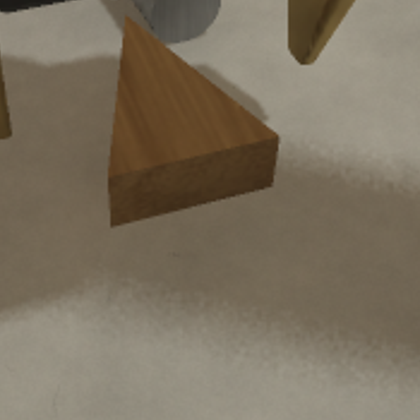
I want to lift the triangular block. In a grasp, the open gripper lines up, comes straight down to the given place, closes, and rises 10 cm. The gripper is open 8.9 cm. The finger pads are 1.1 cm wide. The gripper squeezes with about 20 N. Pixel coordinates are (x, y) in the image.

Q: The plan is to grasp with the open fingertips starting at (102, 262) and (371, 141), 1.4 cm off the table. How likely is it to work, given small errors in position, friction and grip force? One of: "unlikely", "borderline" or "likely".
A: unlikely
